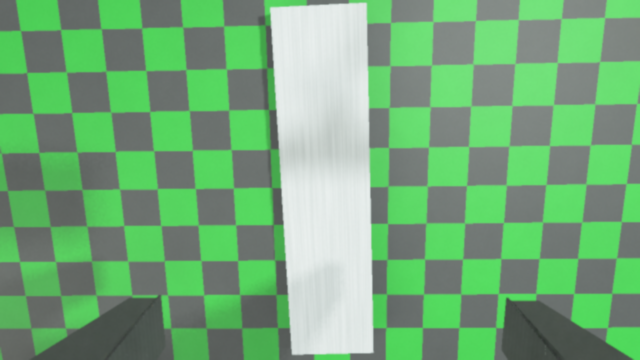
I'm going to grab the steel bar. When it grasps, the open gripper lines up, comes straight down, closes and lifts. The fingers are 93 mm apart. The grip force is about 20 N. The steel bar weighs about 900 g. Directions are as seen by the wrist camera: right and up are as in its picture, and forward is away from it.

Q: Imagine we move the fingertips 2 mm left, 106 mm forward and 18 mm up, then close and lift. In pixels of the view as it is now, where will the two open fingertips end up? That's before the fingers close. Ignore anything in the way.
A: (233, 219) and (413, 220)

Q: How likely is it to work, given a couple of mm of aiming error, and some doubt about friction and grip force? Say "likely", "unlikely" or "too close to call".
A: likely
